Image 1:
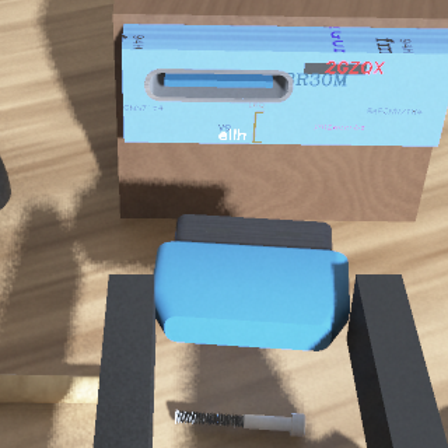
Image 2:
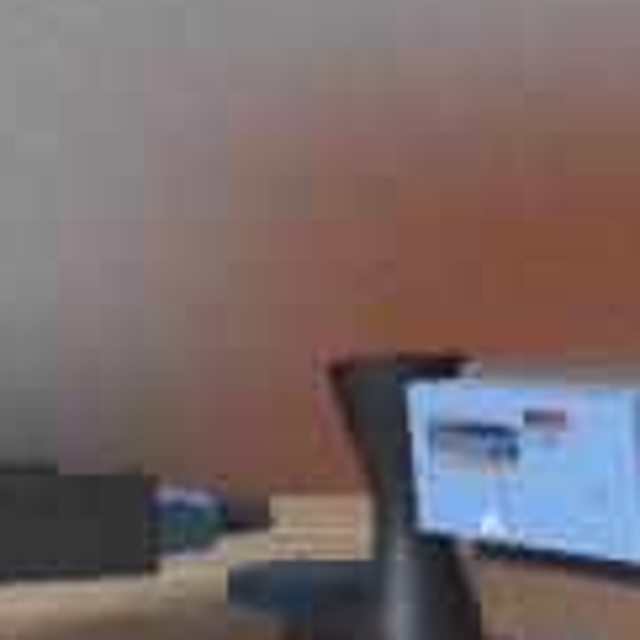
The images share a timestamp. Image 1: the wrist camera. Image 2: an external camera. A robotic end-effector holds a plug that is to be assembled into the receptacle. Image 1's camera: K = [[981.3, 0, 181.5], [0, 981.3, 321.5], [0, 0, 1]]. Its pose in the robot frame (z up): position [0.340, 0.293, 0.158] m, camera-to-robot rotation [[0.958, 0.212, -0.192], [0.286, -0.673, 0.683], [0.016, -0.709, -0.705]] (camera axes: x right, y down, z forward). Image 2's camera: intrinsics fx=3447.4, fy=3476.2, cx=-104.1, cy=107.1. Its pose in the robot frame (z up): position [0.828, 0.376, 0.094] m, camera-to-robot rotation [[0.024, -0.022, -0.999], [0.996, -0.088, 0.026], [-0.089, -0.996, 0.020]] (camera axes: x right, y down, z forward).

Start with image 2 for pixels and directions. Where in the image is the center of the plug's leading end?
[241, 507]

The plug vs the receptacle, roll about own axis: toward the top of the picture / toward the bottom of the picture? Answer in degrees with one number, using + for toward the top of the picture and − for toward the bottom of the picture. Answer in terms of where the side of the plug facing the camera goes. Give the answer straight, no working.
1

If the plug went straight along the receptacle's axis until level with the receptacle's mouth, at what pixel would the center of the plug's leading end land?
[491, 476]

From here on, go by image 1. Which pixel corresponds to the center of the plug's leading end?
[253, 227]

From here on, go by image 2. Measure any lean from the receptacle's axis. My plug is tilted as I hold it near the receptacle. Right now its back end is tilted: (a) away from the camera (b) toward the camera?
a

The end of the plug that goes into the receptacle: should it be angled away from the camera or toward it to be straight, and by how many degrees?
Away from the camera, 5°

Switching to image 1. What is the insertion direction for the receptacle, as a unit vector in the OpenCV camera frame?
[0.00, -0.71, 0.71]

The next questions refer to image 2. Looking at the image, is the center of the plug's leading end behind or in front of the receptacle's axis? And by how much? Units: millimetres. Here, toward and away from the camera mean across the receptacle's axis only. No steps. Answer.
in front, 5.2 mm

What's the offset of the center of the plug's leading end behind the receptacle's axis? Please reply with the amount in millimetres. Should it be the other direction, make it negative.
-5.2

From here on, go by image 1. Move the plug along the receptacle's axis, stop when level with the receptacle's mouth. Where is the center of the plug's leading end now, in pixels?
[244, 105]

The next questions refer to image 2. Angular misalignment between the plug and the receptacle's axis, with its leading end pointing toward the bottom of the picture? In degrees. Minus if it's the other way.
0

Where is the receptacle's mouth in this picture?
[471, 442]

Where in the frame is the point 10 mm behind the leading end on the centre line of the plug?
[178, 516]

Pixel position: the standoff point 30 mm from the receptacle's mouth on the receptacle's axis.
[294, 464]

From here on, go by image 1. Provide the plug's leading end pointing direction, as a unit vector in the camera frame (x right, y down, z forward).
[0.09, -0.71, 0.69]

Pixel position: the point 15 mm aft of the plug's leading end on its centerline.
[250, 282]

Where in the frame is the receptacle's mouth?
[218, 86]
